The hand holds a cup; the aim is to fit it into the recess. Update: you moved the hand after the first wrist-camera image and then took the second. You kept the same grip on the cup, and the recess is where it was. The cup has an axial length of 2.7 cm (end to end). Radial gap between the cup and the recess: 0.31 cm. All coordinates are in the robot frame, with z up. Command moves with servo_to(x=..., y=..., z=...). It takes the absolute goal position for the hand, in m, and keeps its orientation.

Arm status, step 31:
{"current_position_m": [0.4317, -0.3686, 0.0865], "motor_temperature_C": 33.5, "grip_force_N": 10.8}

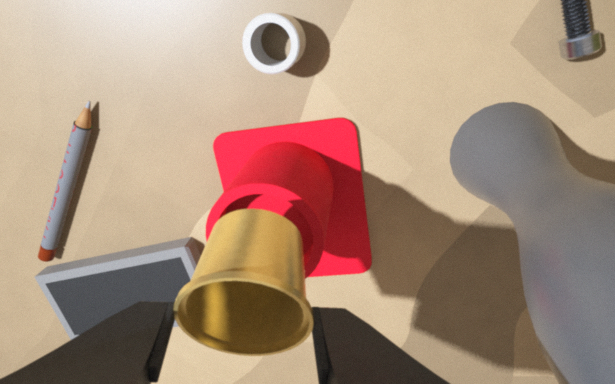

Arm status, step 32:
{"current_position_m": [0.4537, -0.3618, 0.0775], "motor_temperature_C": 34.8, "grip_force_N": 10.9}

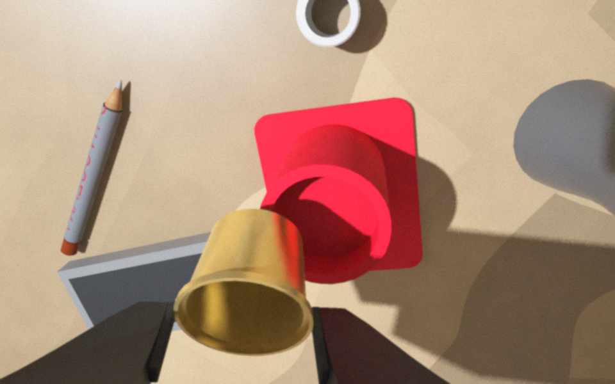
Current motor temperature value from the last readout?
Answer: 34.8 C
